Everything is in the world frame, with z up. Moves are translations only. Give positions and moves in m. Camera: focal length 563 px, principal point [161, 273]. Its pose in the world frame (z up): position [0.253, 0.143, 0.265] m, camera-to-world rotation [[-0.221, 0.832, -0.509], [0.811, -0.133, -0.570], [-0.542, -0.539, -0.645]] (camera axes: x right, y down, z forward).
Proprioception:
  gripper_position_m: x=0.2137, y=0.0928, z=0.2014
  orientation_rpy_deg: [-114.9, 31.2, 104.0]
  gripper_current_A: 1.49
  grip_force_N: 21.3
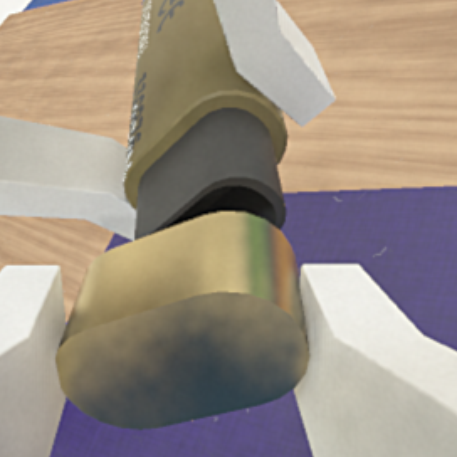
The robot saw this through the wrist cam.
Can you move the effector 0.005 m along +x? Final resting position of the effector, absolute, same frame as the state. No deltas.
x=0.2187, y=0.0928, z=0.2014
